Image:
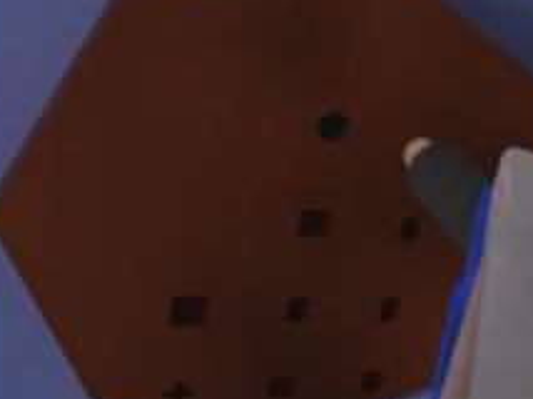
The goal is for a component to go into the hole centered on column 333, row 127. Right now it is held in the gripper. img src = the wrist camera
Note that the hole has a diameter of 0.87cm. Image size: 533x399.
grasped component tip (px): [419, 153]
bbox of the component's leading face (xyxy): [403, 137, 434, 168]
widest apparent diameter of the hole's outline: 33 px
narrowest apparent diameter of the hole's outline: 30 px
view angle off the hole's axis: 25 degrees
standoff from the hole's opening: 39.1 mm
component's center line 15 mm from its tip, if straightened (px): [443, 180]
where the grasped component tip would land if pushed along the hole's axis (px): [369, 97]

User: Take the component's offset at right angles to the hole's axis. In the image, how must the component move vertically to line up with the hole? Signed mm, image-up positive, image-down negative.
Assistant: -6.6 mm

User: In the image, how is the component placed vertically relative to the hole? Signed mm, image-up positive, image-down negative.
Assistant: +6.6 mm

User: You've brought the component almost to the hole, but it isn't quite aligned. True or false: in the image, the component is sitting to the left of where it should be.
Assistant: False

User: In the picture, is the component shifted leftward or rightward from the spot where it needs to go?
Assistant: It's shifted rightward.
